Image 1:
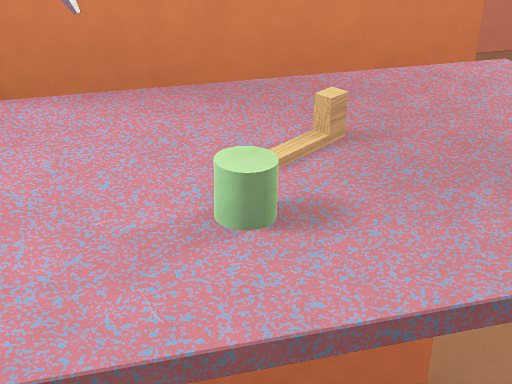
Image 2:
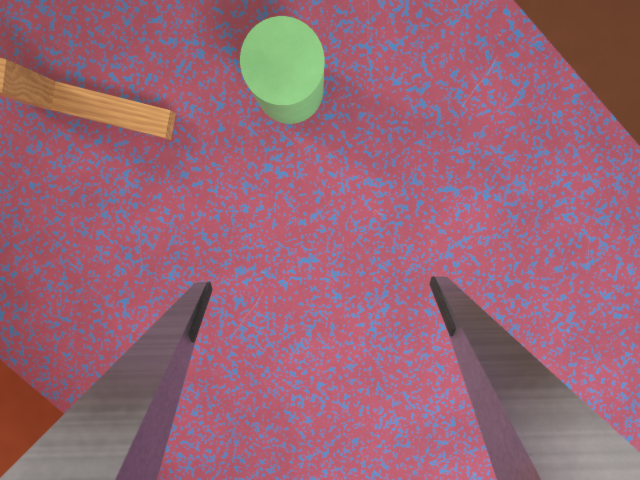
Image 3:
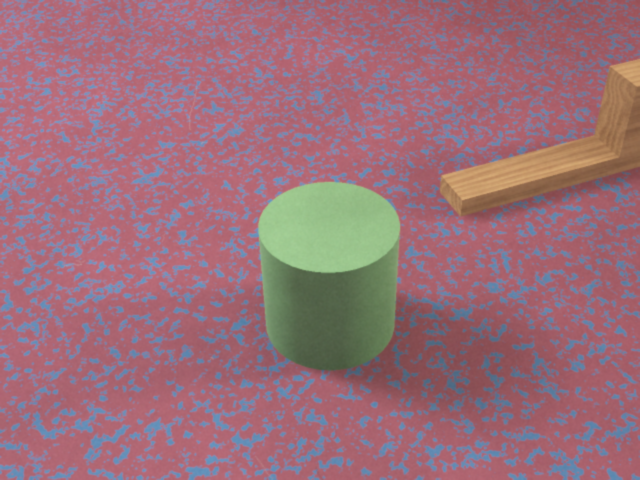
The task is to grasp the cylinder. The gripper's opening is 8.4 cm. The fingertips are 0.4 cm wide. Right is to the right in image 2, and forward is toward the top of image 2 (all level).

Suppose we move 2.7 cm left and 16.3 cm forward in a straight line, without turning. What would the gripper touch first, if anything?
Nothing
